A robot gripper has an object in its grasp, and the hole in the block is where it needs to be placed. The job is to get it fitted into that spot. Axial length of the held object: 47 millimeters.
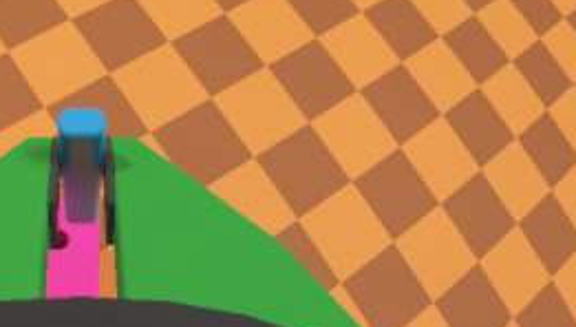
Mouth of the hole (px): (52, 239)
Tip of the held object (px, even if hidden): (81, 214)
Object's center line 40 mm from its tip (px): (81, 139)
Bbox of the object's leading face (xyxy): [66, 206, 96, 222]
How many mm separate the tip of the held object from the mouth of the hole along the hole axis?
Can't tell exactly when looking along the axis: probably 11 to 27 mm. A look from the side would help.
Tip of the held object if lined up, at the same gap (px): (52, 223)
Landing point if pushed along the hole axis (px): (79, 231)
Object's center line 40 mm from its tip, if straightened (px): (91, 138)
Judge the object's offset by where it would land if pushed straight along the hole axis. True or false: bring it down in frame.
True
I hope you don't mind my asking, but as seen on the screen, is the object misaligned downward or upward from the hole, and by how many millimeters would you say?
Upward, 1.9 mm
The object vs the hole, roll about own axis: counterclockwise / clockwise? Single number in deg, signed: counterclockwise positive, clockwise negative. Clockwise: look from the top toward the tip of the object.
0
